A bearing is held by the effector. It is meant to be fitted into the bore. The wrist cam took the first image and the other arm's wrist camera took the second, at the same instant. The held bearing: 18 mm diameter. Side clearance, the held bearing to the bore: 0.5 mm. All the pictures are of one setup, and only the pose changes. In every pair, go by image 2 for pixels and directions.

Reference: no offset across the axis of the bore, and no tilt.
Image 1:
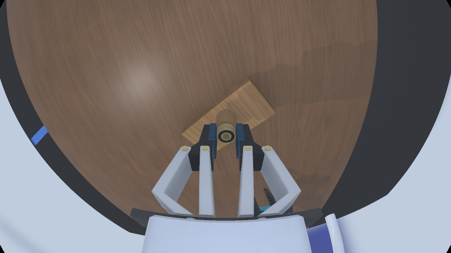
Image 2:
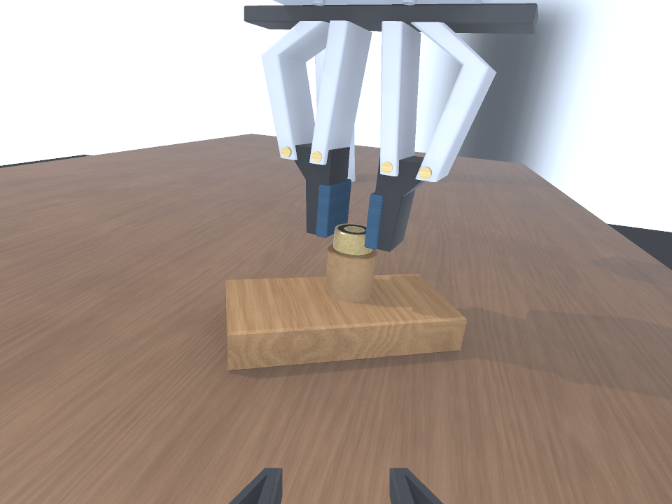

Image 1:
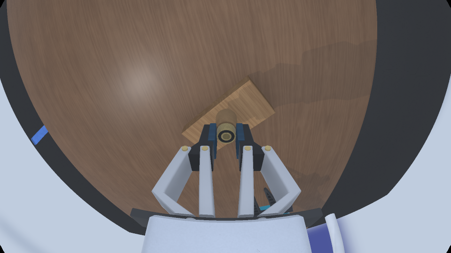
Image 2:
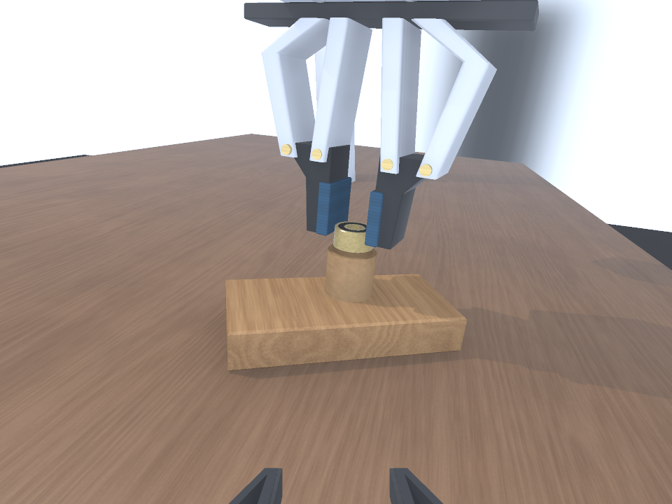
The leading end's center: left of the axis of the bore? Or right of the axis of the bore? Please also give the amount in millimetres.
0.0 mm

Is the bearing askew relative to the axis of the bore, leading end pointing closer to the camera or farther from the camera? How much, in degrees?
0°
